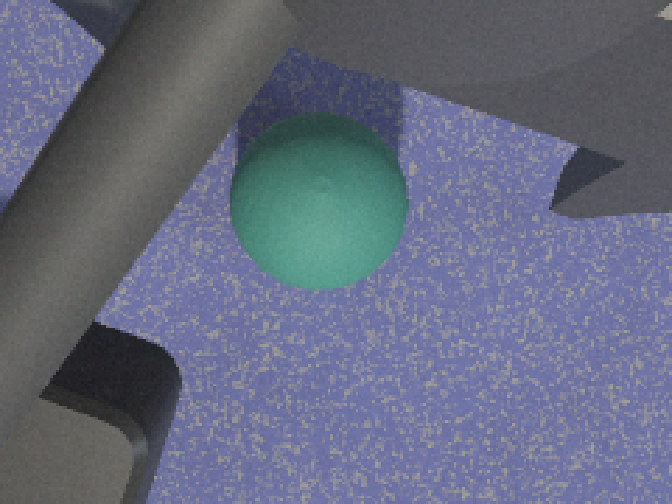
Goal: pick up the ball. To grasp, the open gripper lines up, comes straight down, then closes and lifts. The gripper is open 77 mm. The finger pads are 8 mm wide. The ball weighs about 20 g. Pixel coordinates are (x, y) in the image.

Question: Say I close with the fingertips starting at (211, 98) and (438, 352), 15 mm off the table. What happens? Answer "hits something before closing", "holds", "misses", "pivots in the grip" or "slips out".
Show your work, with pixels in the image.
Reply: Way in: clear.
The fingers overlap it by 25 mm from their tips.
Width at the pads: 39 mm
Once gripped, the pads press on it head-on.
Weight: about 20 g
Center of mass: (318, 201), 2 mm horizontally from the middle of where it's gripped
The pads can hold that.
Answer: holds
